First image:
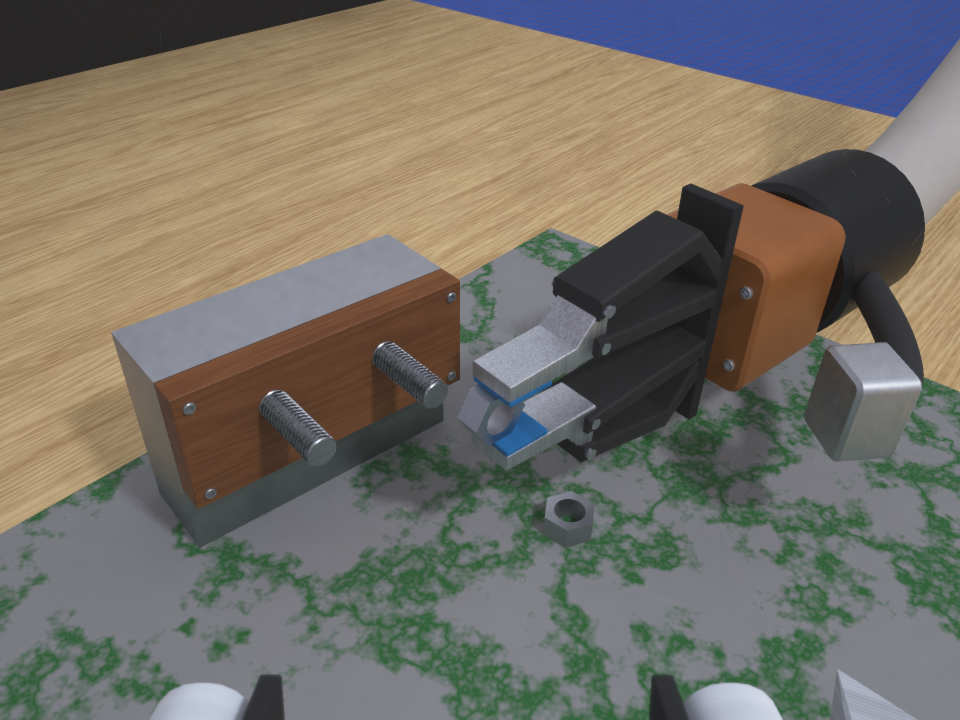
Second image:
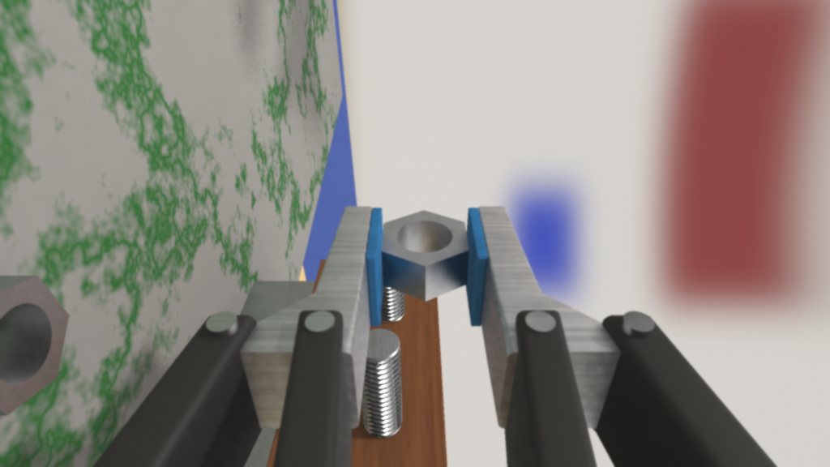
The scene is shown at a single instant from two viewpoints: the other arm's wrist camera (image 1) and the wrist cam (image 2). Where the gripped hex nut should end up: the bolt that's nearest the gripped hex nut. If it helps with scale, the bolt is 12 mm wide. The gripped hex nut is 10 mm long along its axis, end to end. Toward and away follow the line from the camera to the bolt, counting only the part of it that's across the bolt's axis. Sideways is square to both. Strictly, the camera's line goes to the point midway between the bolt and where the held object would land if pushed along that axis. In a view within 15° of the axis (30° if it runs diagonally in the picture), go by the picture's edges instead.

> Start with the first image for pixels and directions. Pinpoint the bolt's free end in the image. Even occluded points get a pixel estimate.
[436, 395]
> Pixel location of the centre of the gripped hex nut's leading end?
[481, 403]
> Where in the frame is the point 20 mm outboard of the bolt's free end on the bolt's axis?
[470, 423]
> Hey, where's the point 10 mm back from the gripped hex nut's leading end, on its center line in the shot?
[500, 418]
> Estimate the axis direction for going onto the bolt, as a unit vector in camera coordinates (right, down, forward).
[-0.64, -0.46, 0.61]
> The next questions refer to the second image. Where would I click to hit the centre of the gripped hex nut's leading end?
[424, 270]
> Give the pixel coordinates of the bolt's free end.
[378, 343]
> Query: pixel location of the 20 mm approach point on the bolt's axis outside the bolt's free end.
[375, 285]
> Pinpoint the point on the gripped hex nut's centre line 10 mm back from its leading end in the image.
[424, 236]
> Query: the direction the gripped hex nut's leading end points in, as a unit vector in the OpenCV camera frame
[0.01, 0.82, 0.57]
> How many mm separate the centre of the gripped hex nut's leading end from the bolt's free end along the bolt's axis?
24.8 mm
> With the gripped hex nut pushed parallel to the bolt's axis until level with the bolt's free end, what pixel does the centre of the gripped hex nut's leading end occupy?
[423, 344]
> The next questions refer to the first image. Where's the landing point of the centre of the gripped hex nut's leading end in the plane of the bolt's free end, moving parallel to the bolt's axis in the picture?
[436, 369]
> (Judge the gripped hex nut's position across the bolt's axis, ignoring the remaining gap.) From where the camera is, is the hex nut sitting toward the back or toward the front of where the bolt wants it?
front
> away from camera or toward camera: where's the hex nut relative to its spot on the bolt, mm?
toward camera, 9.3 mm
